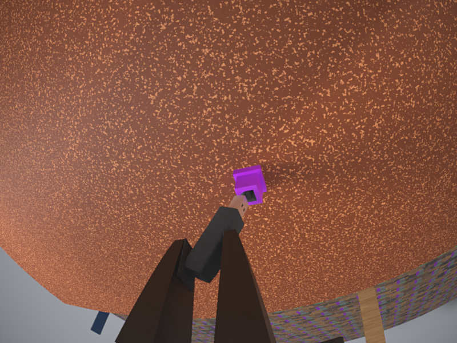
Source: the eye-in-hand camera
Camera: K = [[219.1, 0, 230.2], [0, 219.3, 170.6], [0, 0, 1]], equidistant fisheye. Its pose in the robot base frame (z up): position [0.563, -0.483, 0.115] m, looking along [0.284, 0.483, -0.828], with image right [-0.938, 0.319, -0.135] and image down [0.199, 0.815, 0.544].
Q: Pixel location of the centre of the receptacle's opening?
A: (248, 196)
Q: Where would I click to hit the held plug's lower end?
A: (241, 199)
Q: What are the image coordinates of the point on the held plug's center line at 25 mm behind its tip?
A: (221, 234)
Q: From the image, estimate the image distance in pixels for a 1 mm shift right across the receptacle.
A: 1.7
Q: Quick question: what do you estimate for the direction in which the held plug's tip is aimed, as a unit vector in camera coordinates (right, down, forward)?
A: [0.44, -0.64, 0.63]
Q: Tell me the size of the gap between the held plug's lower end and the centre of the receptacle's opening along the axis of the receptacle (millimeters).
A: 2
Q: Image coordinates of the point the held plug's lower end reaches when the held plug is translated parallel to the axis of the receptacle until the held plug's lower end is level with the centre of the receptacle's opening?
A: (241, 197)
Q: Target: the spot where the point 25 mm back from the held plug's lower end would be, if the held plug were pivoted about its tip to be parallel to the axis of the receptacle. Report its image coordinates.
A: (236, 232)
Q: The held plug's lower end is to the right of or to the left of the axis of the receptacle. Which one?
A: left
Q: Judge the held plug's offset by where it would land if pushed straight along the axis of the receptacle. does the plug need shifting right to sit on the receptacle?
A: yes
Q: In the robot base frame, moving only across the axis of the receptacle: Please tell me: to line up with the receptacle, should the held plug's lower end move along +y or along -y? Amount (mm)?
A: 0 mm
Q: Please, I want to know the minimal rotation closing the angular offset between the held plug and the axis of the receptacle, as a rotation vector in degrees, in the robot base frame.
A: [4, -21, 0]
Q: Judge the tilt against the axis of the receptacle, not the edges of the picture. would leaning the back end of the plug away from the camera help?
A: no
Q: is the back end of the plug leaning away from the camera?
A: yes
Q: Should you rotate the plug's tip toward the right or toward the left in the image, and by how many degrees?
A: Toward the left, 18°
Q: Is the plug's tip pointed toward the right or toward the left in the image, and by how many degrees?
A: Toward the right, 18°
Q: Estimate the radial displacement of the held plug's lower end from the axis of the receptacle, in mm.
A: 4
